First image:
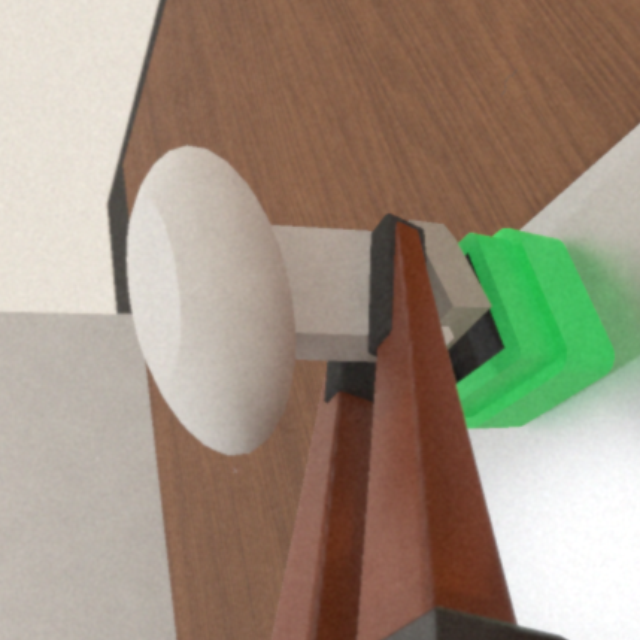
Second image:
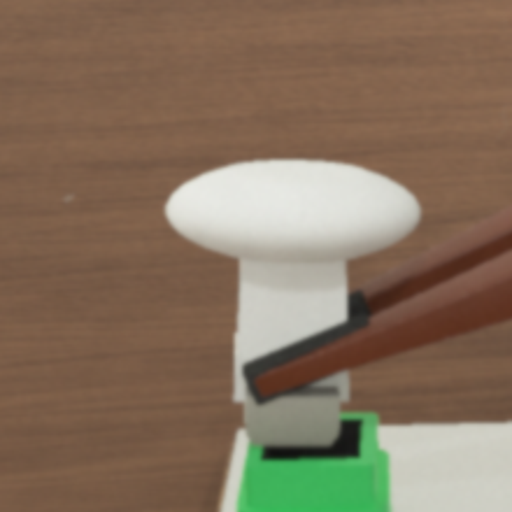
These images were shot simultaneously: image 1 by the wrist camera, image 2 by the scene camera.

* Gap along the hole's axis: 1 mm
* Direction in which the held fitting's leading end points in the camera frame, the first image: [0.77, 0.06, 0.63]
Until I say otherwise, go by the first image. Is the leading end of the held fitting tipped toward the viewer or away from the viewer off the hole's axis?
Away
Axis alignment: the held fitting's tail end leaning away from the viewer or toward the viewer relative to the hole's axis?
Toward
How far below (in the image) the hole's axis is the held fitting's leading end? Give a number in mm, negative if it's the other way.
-5
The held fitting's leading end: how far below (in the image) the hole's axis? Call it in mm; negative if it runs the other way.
-5
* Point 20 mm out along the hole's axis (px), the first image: x=352, y=318
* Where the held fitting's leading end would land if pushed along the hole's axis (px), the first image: x=452, y=297
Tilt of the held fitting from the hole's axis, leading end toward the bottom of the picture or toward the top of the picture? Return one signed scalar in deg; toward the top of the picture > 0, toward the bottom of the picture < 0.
3
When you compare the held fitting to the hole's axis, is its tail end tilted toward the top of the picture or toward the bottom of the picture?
Down
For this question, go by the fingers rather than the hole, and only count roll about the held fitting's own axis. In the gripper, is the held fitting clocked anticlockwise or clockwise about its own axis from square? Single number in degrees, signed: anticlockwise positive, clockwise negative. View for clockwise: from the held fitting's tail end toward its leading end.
0
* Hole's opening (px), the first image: x=452, y=326
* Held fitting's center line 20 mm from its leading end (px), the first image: x=350, y=293
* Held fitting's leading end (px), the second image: x=290, y=429
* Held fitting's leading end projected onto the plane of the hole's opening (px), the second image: x=290, y=435
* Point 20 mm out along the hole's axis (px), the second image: x=307, y=339
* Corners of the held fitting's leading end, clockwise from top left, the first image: x=454, y=237, x=491, y=306, x=441, y=356, x=409, y=289
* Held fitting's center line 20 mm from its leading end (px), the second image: x=292, y=329
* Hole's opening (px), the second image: x=312, y=439
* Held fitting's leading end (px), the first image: x=447, y=297
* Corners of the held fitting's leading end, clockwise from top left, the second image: x=251, y=414, x=326, y=414, x=330, y=445, x=252, y=445
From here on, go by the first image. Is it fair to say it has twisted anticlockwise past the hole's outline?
Yes
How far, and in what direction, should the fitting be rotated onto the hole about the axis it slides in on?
5 degrees clockwise
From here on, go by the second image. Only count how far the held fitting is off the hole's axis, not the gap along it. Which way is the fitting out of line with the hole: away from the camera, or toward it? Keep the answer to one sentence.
It is out of line away from the camera.
